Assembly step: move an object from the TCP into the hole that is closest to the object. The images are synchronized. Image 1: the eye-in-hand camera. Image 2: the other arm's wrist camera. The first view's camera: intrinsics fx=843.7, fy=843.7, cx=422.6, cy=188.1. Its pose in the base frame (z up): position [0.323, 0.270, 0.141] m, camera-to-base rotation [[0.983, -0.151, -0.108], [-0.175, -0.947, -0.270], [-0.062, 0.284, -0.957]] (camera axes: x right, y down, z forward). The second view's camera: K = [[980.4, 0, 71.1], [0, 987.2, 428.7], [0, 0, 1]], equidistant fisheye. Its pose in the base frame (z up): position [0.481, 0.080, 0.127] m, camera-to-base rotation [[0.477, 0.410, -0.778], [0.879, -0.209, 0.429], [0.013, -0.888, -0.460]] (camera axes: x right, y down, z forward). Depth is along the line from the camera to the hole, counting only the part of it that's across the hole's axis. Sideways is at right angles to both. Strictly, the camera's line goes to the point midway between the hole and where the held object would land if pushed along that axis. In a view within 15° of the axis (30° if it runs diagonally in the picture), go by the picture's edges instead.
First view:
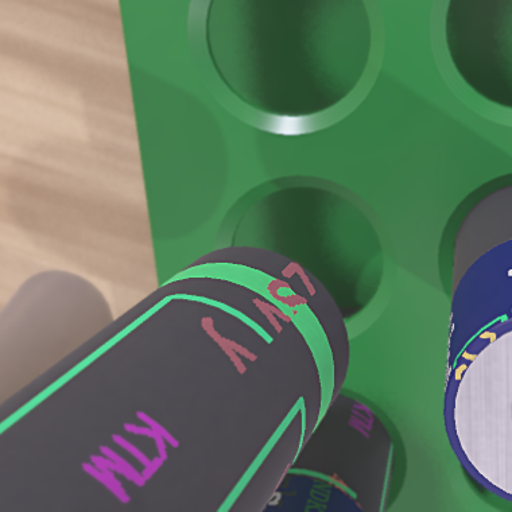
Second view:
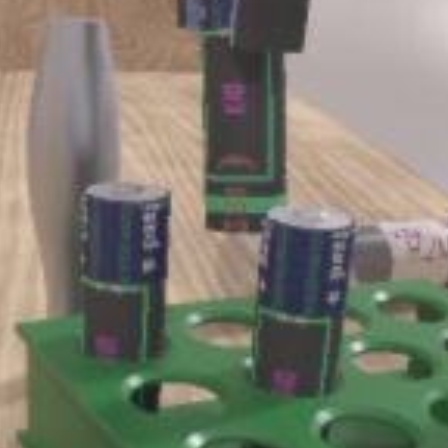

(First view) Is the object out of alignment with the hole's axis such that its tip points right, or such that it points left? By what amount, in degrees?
right, 9°

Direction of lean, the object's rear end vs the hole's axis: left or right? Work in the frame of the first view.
left

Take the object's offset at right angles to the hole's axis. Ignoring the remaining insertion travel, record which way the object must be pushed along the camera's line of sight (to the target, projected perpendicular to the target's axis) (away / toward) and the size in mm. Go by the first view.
Away, 2.1 mm

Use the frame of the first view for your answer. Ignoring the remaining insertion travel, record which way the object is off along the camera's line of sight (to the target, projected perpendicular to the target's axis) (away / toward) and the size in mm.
Toward, 2.1 mm
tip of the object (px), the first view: (256, 337)
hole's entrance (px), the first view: (304, 264)
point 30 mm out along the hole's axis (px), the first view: (248, 371)
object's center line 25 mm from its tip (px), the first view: (125, 477)
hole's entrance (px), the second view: (230, 328)
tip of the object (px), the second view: (246, 229)
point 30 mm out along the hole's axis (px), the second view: (238, 217)
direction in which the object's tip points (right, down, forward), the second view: [0.04, 0.95, 0.31]
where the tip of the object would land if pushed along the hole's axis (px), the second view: (238, 327)
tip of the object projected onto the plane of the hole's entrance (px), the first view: (305, 248)
